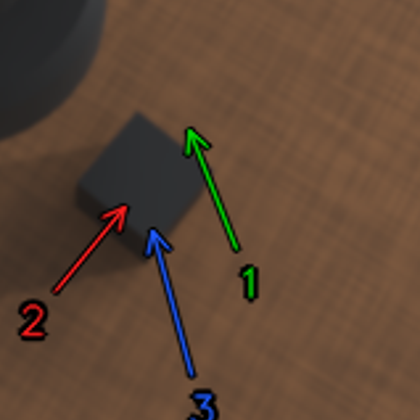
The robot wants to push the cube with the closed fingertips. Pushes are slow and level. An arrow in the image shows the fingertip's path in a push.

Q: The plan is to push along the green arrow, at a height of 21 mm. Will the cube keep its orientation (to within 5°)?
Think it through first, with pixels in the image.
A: The push goes from (236, 249) to (189, 130).
In the image, it goes mostly up.
The center of mass is at (141, 188). Projected to the push's height, it's at (143, 184).
The push's line passes right of the center of mass.
Pushing up, right of the center of mass, turns it counterclockwise.
Answer: No
